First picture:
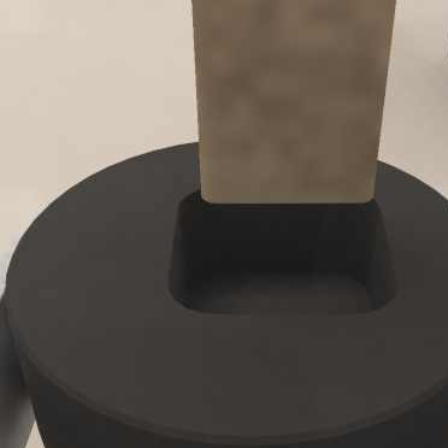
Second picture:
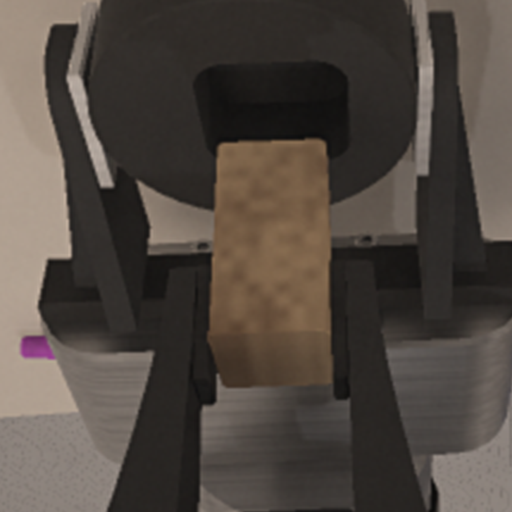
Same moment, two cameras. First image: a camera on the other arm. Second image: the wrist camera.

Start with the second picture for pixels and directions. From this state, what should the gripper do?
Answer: It's lined up and straight, so guide it straight in.
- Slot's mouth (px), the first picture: (280, 242)
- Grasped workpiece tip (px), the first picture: (284, 159)
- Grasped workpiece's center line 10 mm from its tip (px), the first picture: (287, 58)
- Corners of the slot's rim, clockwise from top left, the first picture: (180, 185), (374, 185), (405, 314), (163, 314)
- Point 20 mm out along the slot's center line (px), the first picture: (286, 59)
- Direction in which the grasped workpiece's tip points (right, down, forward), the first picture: [0.00, 0.77, 0.63]
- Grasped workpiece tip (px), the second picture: (275, 174)
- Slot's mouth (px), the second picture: (275, 115)
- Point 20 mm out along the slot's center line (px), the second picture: (274, 224)
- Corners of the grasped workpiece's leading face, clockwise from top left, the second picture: (216, 142), (325, 138), (330, 203), (230, 206)
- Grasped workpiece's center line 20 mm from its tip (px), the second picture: (274, 291)
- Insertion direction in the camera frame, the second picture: [-0.05, -0.84, 0.53]
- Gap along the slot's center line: 10.5 mm
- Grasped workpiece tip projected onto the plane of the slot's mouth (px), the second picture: (276, 119)
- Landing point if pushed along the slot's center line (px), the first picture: (282, 248)
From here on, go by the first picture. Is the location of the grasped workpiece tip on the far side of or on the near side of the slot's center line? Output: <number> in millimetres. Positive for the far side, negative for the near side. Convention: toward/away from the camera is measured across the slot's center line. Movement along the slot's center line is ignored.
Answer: -0.9
